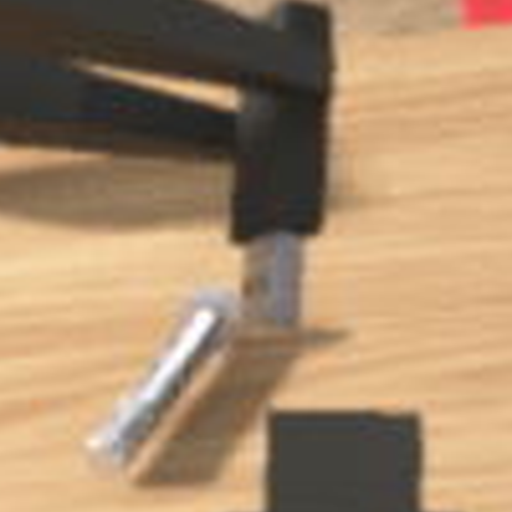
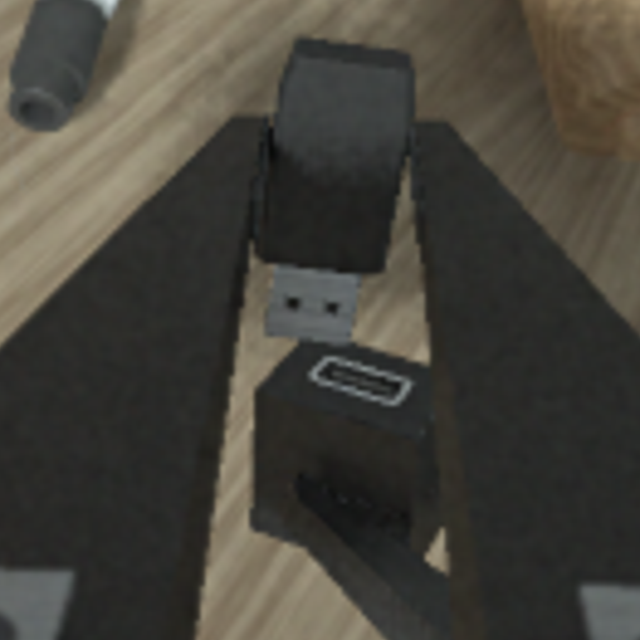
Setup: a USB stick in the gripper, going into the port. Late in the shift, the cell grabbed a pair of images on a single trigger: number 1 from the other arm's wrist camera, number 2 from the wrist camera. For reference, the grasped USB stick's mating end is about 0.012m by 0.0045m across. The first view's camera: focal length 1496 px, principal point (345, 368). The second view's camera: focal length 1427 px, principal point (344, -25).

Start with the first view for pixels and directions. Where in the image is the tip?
(268, 330)

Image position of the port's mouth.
(350, 428)

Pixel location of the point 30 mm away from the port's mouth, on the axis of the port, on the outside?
(358, 198)

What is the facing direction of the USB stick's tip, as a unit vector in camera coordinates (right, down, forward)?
[-0.06, 0.99, -0.10]

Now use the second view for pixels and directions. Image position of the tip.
(306, 332)

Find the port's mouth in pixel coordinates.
(360, 380)

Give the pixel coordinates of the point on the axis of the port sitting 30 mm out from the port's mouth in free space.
(371, 195)

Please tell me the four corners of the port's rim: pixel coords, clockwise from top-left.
(329, 360), (405, 383), (392, 401), (315, 377)

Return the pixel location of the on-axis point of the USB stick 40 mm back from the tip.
(351, 66)

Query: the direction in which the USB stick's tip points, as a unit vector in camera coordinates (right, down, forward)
[-0.16, 0.93, 0.32]

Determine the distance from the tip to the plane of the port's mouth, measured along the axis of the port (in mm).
13.2 mm

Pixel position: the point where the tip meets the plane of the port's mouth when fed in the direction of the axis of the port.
(302, 414)

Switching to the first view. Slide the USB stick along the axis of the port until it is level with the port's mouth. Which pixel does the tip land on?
(263, 431)

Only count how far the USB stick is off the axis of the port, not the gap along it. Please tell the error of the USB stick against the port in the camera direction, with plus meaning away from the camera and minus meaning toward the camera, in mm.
+4.9 mm

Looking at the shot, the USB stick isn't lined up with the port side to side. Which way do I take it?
Right

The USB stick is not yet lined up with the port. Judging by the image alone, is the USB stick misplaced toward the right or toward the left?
Toward the left

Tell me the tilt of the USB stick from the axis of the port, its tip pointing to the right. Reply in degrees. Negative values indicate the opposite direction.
-1

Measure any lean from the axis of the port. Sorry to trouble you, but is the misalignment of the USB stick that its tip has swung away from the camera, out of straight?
Yes

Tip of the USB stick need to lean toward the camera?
Yes

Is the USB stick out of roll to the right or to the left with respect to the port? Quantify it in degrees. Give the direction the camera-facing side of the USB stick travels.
Right, 26 degrees

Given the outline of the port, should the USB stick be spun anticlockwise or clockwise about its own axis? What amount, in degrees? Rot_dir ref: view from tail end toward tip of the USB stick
Clockwise, 26 degrees

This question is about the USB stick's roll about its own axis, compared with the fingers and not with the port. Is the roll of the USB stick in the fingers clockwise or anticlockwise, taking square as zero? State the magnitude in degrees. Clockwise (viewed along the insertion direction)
Anticlockwise, 2 degrees

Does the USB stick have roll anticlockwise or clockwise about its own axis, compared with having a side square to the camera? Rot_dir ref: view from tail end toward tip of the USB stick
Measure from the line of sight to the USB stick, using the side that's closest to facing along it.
Anticlockwise

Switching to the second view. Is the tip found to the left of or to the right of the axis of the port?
Left

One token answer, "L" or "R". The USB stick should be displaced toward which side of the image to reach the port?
R
